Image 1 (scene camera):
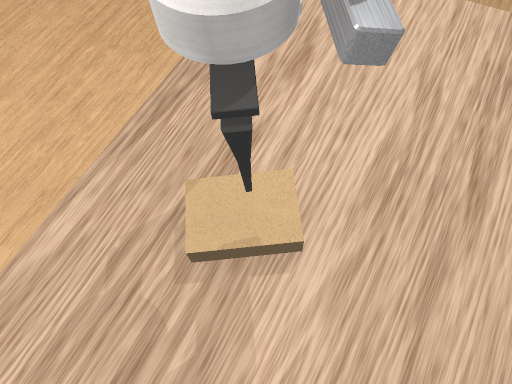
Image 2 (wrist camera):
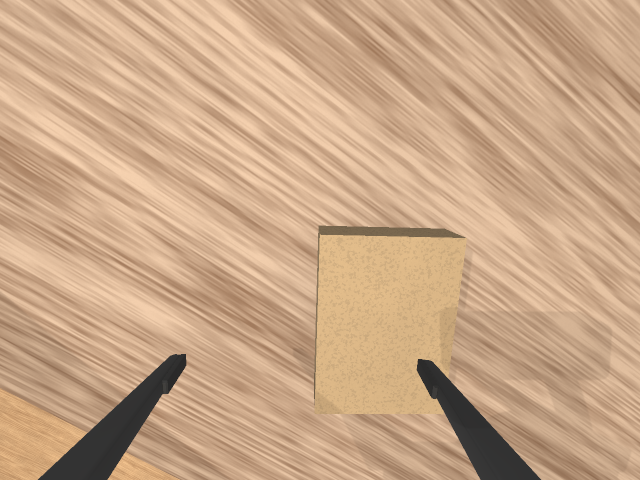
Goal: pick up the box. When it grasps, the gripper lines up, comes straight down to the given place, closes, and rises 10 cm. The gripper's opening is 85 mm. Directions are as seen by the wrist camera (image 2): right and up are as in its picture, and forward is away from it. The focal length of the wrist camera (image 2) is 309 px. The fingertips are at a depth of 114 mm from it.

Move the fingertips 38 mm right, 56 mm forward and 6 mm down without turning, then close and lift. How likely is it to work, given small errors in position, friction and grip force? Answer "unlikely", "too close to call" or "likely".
likely
